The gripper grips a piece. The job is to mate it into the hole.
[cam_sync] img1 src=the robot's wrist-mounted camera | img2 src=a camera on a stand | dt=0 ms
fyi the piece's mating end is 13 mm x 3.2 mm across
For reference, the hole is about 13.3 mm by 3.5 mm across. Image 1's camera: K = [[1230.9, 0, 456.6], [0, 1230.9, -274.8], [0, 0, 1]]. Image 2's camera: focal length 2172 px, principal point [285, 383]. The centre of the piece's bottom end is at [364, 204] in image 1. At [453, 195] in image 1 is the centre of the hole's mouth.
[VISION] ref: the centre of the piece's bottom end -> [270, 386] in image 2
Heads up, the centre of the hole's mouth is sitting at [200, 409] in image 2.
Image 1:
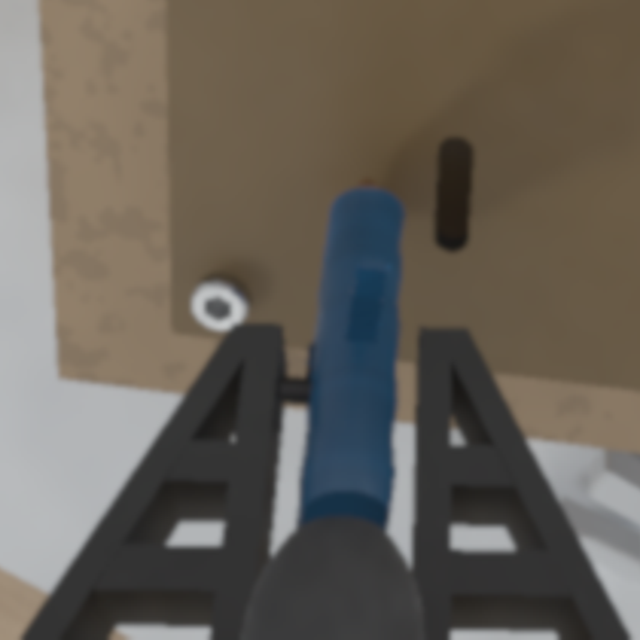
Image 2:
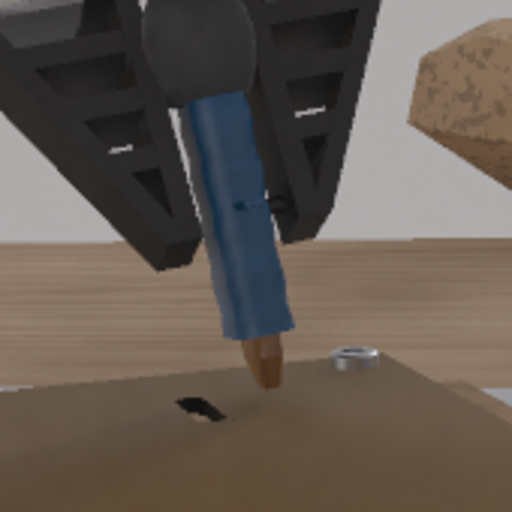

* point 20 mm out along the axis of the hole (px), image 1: [427, 353]
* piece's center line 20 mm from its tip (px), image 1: [350, 397]
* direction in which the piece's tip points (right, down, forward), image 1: [-0.01, -0.44, 0.90]
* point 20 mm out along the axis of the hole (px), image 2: [190, 232]
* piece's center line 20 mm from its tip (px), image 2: [233, 213]
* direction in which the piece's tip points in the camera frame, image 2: [0.20, 0.98, 0.08]
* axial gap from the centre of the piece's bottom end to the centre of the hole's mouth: 1.6 mm
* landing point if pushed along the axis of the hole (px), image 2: [270, 400]
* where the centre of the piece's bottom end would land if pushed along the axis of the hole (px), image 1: [367, 194]
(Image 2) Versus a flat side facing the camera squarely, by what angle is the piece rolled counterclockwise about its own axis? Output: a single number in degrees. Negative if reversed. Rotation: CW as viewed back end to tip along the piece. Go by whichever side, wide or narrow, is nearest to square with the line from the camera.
8
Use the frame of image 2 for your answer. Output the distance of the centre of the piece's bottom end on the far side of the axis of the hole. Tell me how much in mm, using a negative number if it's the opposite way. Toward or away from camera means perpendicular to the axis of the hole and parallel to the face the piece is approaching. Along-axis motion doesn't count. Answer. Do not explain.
3.0
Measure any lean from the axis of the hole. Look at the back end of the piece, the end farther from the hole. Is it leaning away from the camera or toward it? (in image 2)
Away
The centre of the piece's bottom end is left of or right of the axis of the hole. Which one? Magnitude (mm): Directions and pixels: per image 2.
8.0 mm right
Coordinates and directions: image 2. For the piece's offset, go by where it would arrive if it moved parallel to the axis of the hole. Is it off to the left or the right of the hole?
right
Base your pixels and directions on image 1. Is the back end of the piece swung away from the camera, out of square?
Yes
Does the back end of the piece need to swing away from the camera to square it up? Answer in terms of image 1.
No
